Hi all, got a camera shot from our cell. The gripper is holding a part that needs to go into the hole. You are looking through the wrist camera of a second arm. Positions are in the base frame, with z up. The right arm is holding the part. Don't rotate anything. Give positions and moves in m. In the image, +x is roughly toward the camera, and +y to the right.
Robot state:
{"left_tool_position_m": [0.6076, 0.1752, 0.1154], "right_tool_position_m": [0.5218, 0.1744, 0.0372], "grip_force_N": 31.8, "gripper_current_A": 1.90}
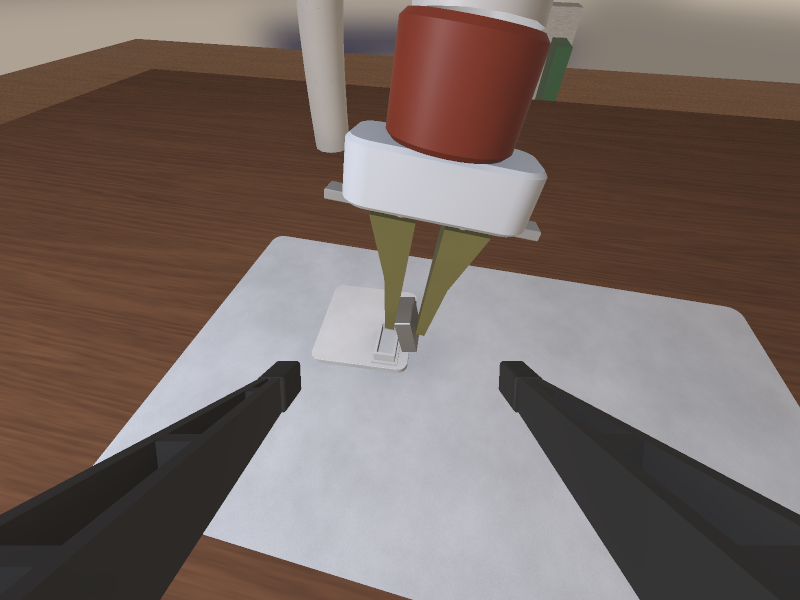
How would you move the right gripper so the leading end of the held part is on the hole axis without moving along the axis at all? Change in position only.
[-0.0022, -0.0199, 0.0000]
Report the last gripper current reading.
1.90 A
